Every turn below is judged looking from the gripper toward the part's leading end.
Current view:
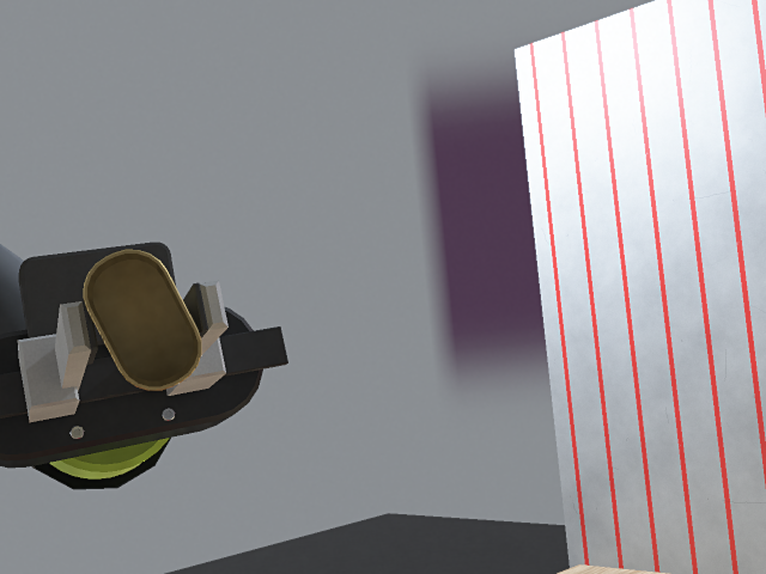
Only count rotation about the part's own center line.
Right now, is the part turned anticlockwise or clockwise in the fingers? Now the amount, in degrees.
clockwise, 18°
